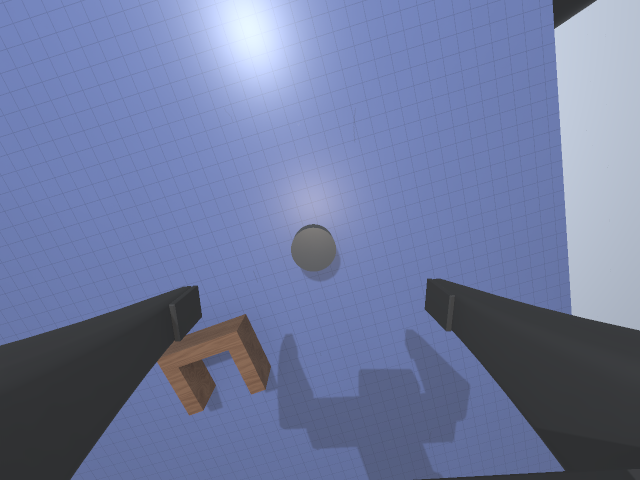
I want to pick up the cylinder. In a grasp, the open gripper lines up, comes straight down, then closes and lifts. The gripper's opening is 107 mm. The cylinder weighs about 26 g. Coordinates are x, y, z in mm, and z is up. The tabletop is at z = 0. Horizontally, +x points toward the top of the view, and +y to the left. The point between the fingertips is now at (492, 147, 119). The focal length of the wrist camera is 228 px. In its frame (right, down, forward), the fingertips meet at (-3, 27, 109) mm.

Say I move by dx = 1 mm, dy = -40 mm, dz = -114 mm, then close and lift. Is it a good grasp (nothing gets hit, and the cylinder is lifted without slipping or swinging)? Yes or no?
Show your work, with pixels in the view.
Open fingertips: (299, 244) and (408, 241)
Their height above the table: 5 mm
Way in: a finger hits the cylinder at (297, 256).
Answer: No

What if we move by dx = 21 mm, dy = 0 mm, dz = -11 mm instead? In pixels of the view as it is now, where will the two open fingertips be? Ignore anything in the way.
(207, 252) and (418, 246)

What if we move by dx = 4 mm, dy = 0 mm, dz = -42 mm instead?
(231, 264) and (394, 260)
